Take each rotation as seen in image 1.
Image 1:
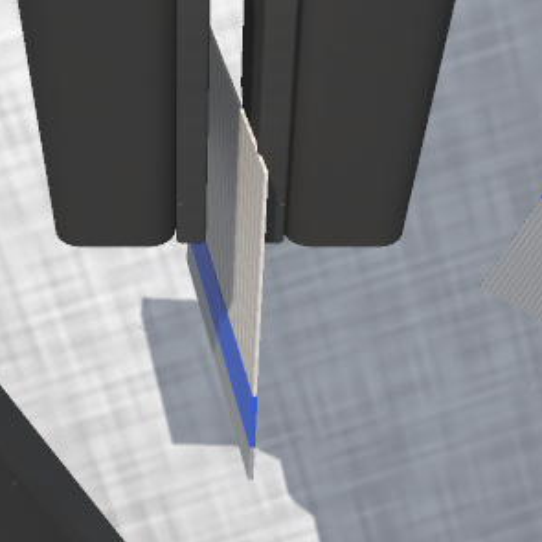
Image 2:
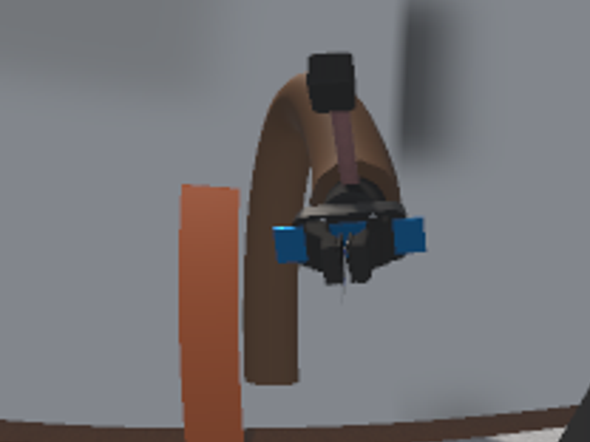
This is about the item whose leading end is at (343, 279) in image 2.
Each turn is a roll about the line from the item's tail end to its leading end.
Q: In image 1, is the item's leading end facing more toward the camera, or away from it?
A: Away

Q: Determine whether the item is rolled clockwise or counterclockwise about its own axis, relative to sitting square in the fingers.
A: Counterclockwise
